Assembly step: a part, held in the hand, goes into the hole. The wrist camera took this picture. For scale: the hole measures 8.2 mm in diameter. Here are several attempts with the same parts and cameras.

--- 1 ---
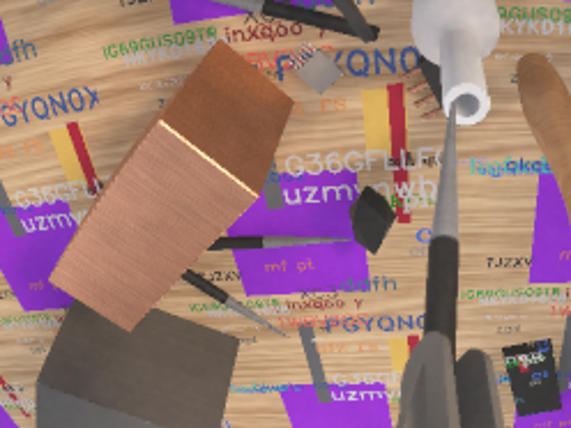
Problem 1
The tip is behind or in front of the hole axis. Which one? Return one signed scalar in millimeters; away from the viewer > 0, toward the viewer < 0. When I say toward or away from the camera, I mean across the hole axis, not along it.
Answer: -3.0
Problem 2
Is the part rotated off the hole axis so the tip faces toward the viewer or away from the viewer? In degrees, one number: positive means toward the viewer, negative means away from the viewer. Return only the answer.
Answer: 17

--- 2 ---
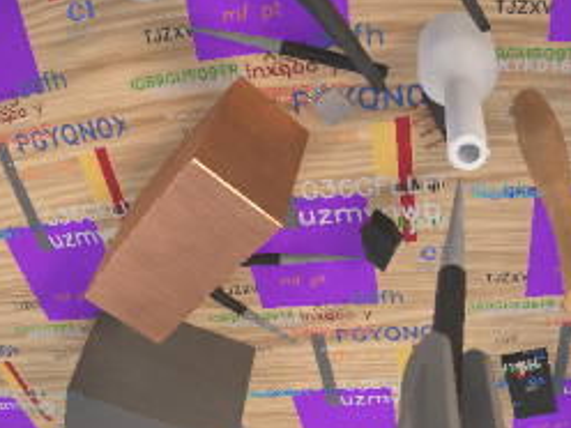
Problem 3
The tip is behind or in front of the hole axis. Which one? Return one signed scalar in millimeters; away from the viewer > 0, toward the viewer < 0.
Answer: -0.5
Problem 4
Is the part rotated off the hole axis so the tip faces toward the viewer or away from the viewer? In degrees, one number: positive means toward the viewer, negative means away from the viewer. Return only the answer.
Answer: -4

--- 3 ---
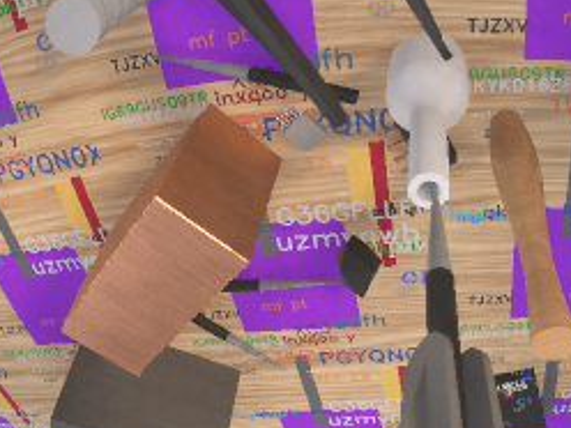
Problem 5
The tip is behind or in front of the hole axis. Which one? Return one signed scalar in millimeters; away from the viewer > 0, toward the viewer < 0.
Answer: -2.8
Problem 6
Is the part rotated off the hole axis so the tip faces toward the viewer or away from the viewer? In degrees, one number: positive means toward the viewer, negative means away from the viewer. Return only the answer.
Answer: -5

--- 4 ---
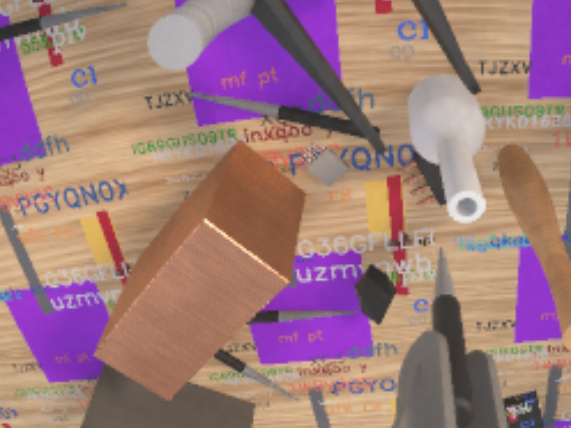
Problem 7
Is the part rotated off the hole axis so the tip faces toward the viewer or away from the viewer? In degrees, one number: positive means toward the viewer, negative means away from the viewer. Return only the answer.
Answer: -17

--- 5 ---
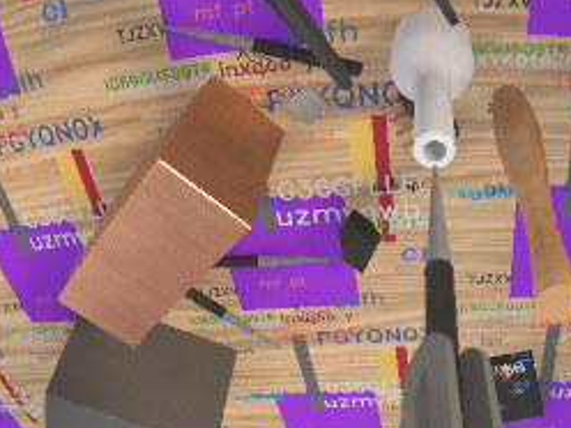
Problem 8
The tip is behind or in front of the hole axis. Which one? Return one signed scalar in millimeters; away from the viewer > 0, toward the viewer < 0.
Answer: 0.0
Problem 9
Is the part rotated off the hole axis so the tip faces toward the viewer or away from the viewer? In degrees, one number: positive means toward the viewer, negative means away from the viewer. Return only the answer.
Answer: 0

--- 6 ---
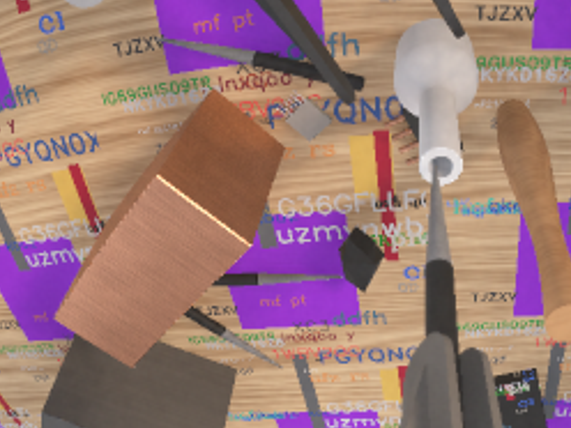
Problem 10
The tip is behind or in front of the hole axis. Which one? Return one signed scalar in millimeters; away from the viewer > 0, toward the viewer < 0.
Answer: -1.2
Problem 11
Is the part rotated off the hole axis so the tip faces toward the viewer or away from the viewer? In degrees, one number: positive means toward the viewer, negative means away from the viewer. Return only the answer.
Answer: 2

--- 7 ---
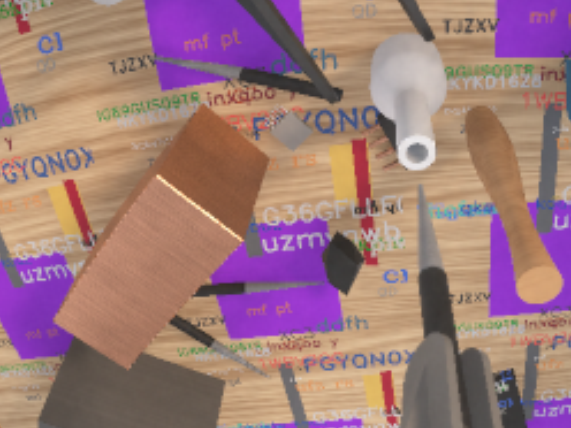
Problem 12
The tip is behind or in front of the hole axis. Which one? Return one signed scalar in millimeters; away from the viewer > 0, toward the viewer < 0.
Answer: -0.2
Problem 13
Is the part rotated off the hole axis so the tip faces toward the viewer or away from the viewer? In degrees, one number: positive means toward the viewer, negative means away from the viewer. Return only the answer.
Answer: 0

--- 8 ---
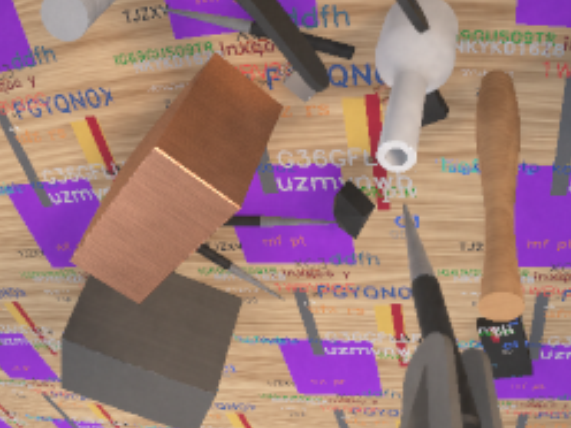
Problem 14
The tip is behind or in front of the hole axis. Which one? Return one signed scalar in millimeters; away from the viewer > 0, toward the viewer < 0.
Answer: 1.1
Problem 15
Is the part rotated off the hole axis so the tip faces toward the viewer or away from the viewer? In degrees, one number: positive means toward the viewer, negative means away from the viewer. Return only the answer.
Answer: -19
